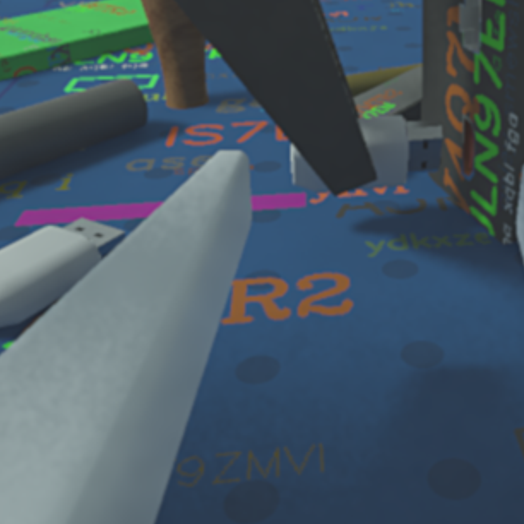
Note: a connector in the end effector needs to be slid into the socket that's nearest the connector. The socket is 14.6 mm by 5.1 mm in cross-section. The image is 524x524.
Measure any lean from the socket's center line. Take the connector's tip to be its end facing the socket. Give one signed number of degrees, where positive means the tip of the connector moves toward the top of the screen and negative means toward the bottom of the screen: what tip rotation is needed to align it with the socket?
5

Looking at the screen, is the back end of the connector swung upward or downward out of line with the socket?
upward

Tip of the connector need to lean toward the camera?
No

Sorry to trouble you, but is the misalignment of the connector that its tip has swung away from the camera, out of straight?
No

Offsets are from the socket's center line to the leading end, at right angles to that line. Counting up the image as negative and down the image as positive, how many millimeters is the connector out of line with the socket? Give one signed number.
-2 mm

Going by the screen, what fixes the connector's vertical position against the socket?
Bring it lower
